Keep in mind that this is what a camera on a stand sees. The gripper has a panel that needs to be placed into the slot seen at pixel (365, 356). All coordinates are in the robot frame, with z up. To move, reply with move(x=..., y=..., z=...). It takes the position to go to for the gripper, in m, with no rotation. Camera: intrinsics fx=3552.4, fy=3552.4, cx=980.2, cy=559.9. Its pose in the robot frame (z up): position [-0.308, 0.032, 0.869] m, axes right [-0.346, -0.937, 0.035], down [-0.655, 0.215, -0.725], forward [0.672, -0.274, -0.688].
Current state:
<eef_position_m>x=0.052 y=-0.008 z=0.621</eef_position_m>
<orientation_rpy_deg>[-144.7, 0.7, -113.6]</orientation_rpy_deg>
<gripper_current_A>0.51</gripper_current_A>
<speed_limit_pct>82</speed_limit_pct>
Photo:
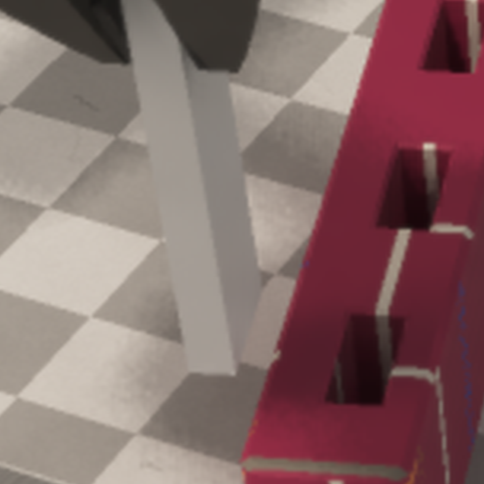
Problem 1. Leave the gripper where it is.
move(x=0.052, y=-0.008, z=0.621)
